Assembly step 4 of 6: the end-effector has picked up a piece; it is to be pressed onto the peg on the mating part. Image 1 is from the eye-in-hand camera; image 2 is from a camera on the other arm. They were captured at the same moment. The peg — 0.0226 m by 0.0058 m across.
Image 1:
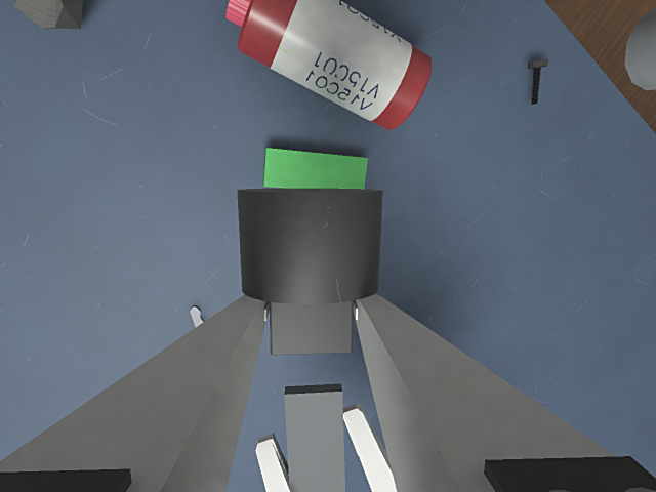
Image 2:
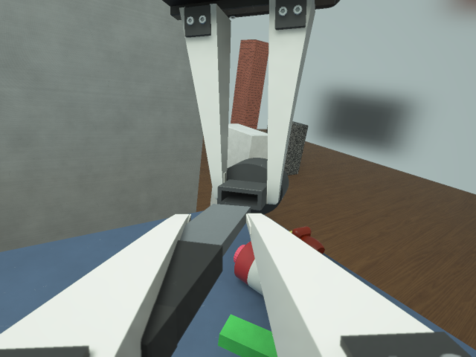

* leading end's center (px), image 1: (311, 346)
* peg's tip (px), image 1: (313, 388)
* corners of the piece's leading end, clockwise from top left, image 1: (272, 340), (348, 337), (352, 352), (270, 355)
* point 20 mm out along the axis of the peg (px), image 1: (311, 341)
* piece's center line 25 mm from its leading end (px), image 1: (311, 282)
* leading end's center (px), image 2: (239, 198)
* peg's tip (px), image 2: (231, 210)
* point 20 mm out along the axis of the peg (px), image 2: (239, 201)
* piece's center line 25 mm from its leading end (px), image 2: (248, 189)
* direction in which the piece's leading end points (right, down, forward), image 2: [-0.28, 0.18, -0.94]
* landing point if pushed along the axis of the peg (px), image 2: (231, 205)
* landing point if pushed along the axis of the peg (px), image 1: (313, 392)
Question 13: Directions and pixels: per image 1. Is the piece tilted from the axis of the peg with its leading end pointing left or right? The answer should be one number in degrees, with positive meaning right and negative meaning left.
-2.3
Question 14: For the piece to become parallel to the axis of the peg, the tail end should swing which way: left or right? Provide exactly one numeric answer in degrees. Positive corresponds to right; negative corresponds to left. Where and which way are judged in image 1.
-2.3
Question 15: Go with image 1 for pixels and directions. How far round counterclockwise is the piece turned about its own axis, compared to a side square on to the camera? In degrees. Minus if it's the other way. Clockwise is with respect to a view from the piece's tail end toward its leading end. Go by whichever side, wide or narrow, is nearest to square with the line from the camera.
2.3
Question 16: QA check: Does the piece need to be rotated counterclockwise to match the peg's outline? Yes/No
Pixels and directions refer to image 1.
No
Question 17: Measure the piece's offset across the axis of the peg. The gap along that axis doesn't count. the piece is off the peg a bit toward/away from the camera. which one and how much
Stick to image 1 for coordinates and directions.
toward, 2.6 mm
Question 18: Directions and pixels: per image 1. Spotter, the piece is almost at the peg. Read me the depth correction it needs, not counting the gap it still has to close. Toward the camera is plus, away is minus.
-2.6 mm
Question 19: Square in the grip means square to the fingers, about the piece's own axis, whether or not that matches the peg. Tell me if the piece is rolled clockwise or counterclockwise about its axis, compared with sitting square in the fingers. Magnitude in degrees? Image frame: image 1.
2.3° counterclockwise
